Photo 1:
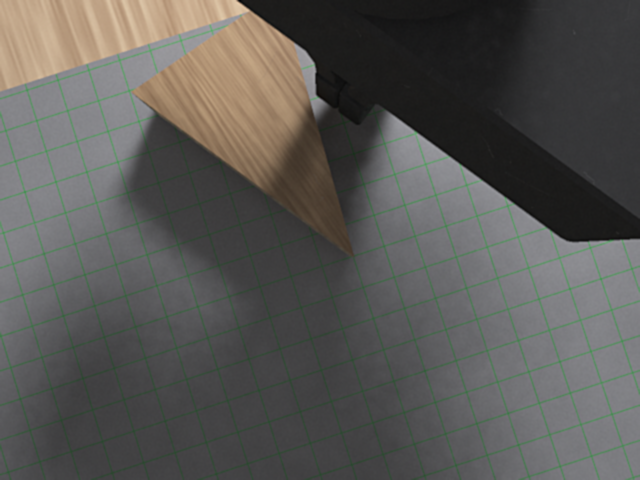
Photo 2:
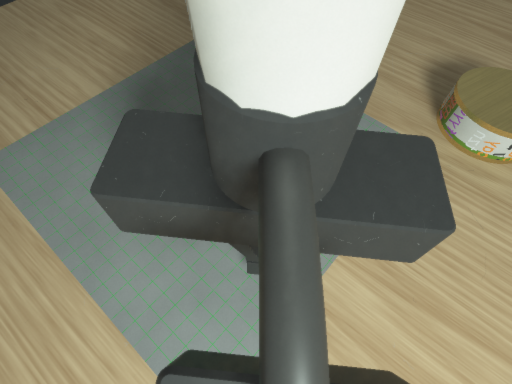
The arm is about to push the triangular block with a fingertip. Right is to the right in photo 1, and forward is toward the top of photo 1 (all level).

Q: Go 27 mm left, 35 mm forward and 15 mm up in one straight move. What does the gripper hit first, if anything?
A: The triangular block
